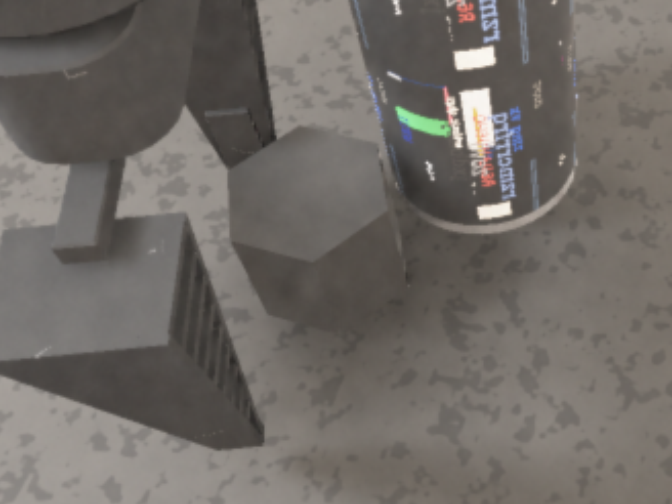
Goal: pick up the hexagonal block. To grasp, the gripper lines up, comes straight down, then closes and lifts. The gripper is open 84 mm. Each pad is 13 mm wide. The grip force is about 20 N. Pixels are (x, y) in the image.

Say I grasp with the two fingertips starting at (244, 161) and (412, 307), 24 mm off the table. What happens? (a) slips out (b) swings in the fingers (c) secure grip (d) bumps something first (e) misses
c
